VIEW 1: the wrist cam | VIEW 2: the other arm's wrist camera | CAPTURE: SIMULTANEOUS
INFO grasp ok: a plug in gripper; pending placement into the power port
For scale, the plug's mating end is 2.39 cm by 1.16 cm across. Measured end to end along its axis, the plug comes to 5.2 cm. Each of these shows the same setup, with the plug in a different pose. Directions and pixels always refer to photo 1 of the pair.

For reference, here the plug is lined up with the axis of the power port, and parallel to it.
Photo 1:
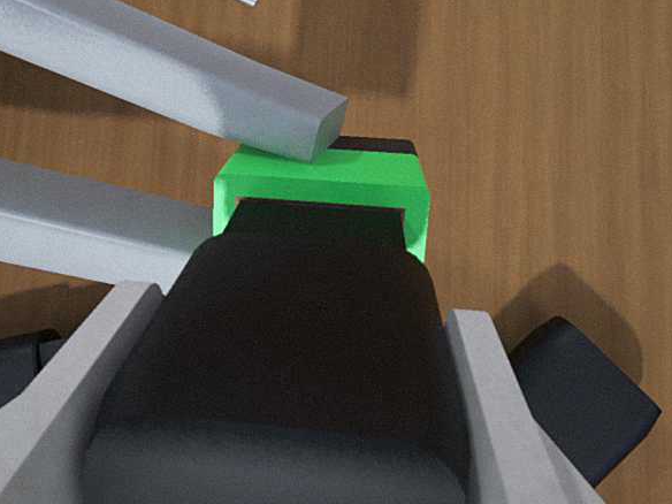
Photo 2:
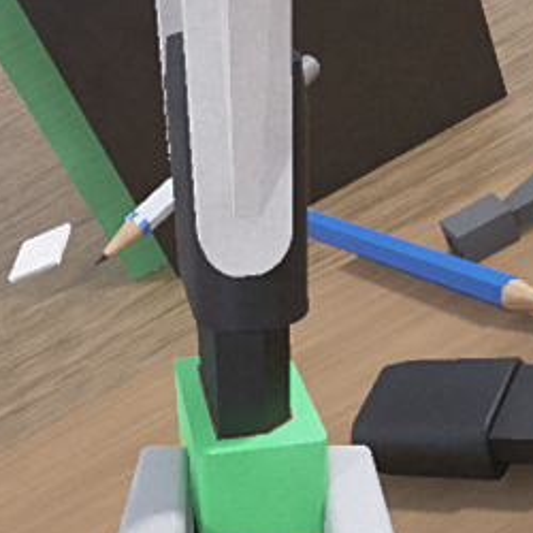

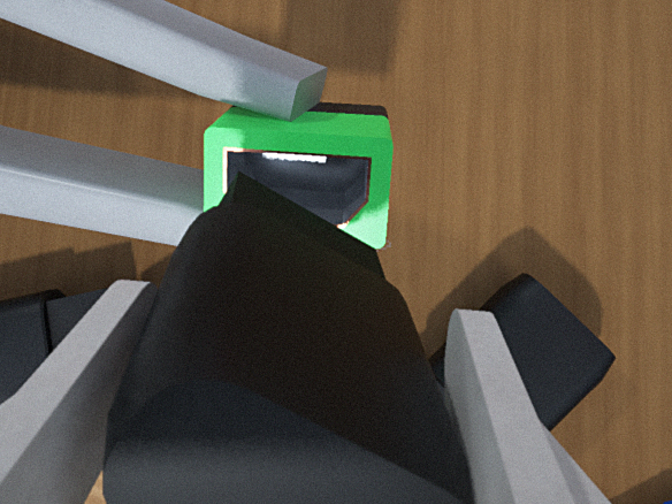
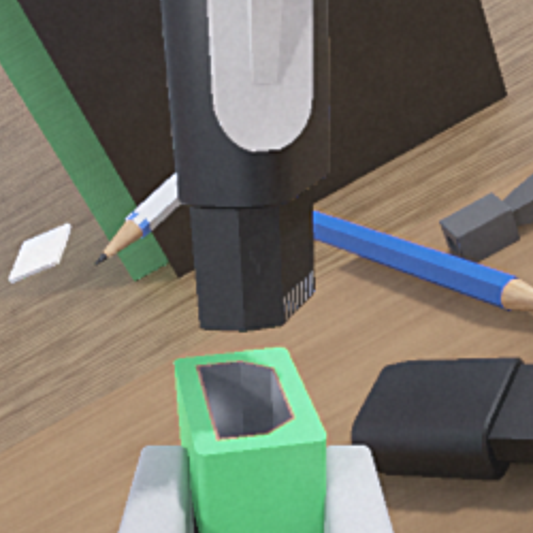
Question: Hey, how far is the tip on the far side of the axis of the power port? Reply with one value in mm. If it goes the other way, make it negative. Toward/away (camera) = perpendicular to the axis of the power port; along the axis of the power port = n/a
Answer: 3.3
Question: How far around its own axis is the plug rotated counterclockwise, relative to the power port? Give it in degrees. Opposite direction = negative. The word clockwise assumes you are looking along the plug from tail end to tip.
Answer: -29
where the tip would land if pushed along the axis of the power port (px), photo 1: (297, 208)
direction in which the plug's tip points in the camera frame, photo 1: [-0.01, -0.27, 0.96]

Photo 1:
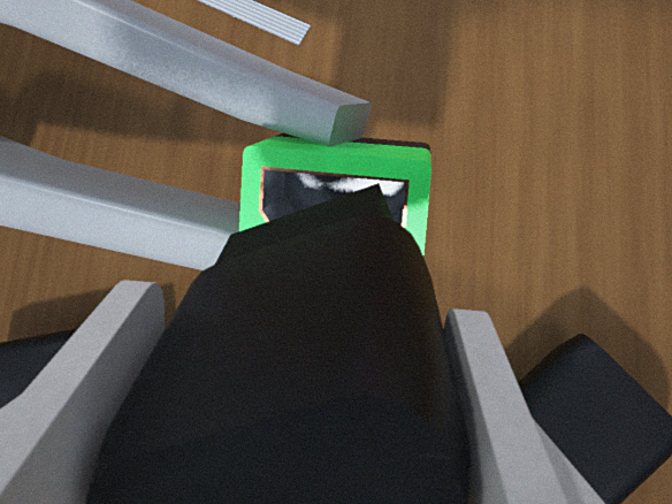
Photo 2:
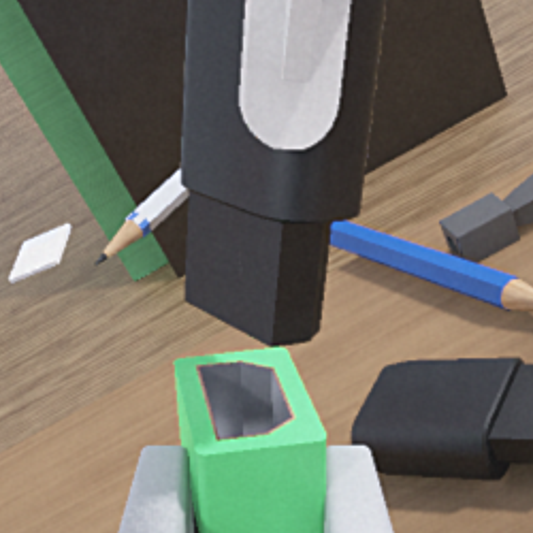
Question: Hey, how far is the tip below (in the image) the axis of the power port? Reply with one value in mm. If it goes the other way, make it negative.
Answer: 2.3
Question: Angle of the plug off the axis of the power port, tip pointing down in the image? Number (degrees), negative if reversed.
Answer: -8
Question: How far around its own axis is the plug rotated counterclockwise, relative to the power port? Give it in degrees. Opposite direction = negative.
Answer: 24
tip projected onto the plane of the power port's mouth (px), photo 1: (330, 223)
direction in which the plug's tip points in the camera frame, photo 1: [0.11, -0.26, 0.96]

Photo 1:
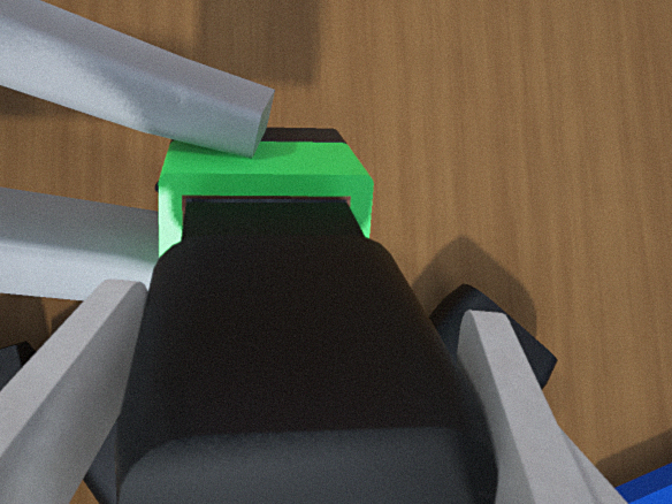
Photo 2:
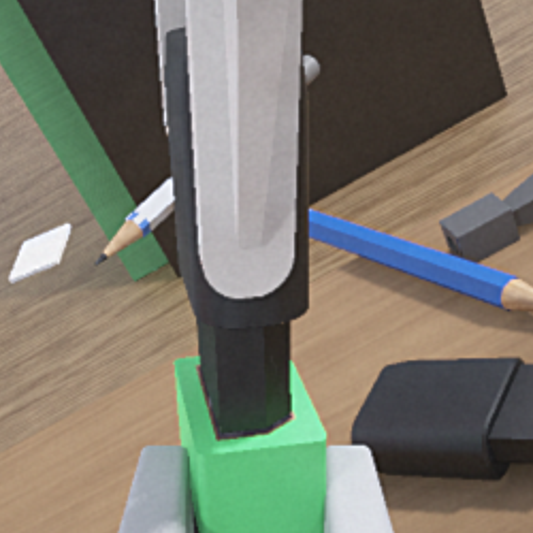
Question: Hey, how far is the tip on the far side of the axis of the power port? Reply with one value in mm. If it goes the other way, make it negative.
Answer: 0.1
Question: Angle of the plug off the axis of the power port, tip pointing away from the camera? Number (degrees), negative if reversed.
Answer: 0
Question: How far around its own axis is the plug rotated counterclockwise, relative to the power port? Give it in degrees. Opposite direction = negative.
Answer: 0
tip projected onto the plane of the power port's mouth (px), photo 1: (266, 236)
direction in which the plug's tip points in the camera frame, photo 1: [-0.10, -0.28, 0.95]

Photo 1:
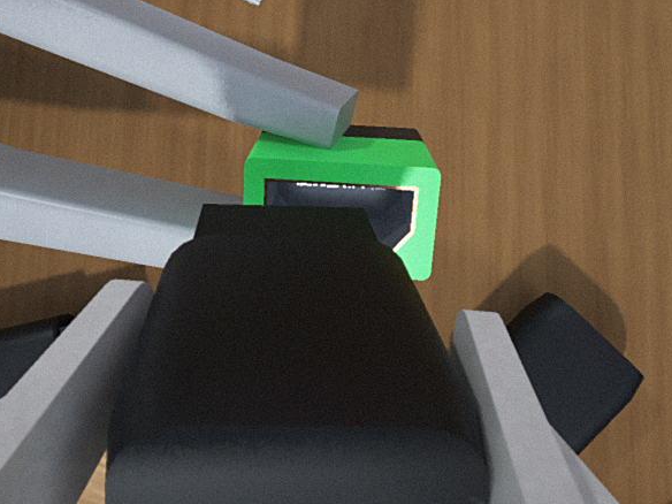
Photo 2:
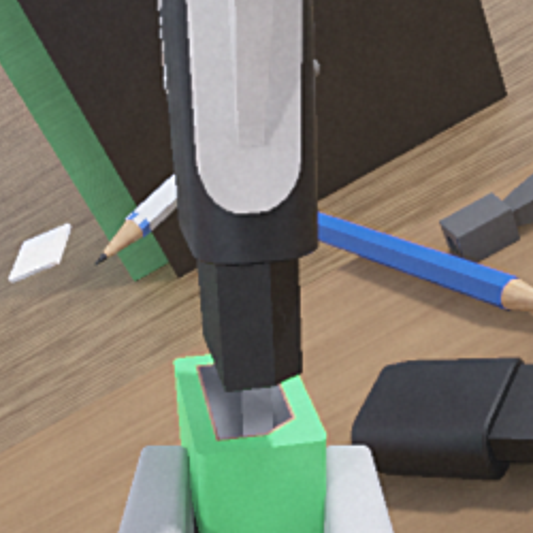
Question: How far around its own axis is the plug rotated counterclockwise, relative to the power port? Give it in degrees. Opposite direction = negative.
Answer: 0
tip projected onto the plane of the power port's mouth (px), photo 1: (288, 216)
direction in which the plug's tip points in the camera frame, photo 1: [-0.03, -0.26, 0.96]

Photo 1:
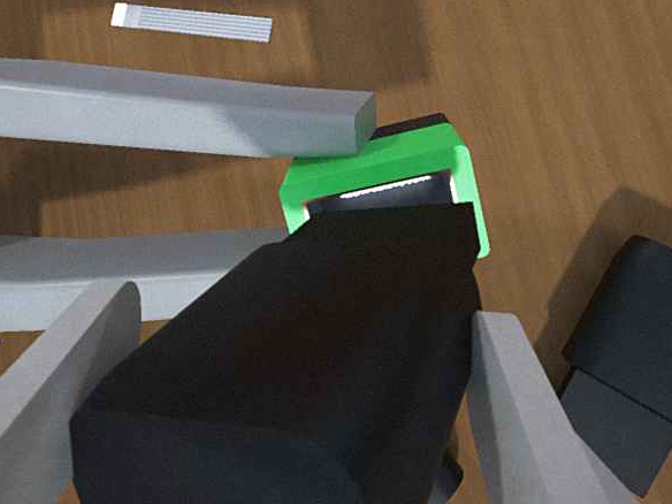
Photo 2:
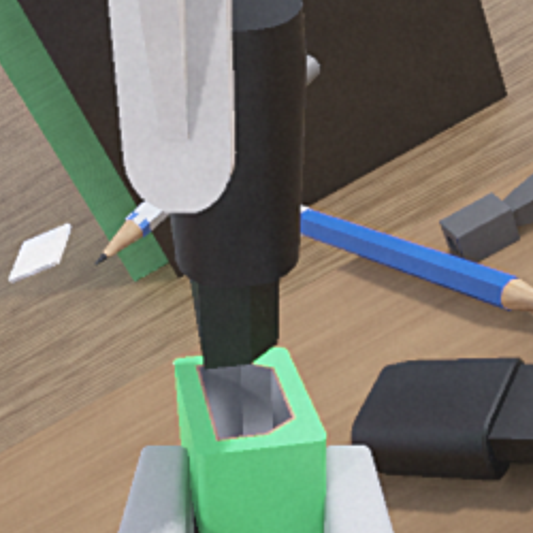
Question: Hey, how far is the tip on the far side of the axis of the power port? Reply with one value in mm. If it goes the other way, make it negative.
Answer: -1.3
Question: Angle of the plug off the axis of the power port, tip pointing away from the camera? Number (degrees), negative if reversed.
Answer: -1
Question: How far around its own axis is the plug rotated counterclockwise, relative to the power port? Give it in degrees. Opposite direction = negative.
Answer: -2
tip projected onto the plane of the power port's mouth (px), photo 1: (393, 212)
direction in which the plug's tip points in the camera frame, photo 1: [0.43, -0.27, 0.86]
